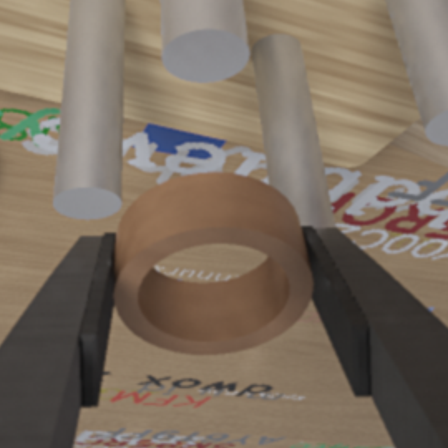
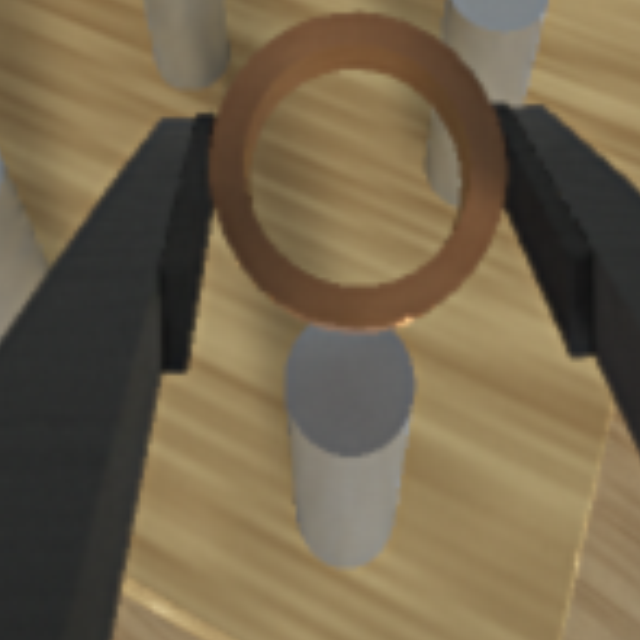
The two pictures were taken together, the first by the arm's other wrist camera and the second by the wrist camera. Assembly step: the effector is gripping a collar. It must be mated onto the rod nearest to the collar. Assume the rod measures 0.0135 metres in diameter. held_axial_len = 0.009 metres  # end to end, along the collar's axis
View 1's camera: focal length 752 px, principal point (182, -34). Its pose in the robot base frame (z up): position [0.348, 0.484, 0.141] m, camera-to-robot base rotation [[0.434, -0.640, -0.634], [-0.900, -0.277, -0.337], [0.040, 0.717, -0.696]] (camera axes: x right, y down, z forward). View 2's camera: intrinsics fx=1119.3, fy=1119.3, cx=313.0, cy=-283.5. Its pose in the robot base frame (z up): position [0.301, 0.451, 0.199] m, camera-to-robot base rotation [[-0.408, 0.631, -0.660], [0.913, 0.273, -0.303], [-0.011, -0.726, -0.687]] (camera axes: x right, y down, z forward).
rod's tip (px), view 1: (205, 57)
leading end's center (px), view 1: (208, 236)
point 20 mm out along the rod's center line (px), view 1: (214, 175)
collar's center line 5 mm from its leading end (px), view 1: (211, 266)
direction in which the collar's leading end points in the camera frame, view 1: [-0.05, -0.51, 0.86]
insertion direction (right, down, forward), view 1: [-0.04, -0.72, 0.70]
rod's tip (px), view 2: (349, 380)
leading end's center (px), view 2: (355, 176)
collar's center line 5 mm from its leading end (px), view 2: (356, 167)
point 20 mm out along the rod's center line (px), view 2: (351, 310)
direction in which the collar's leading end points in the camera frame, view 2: [0.01, 0.52, 0.85]
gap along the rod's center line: 24 mm
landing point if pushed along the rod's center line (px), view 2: (352, 273)
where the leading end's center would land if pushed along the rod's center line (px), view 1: (199, 96)

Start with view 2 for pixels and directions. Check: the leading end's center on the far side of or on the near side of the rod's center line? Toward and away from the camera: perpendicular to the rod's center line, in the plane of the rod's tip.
far side

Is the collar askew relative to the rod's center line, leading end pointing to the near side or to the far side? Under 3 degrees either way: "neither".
far side

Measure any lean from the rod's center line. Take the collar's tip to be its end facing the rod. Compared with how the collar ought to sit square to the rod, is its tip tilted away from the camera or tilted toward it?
Away from the camera

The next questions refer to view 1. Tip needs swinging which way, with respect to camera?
Toward the camera.

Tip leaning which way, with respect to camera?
Away from the camera.

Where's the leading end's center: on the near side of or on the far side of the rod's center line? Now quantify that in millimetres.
10 mm to the far side

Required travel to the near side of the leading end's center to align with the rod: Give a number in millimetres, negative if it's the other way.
10
